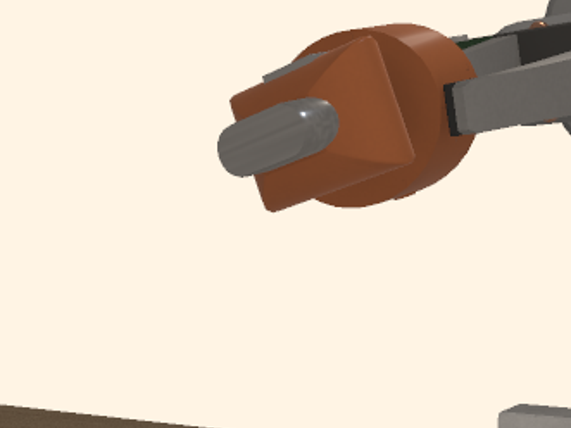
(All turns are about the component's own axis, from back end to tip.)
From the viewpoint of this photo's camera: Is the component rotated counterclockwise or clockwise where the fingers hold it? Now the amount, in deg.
12° counterclockwise

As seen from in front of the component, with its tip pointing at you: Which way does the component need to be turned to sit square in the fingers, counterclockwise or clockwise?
Clockwise

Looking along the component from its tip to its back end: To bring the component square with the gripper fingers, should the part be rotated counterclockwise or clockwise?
Clockwise

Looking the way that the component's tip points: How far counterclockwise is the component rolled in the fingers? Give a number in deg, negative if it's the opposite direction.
-12
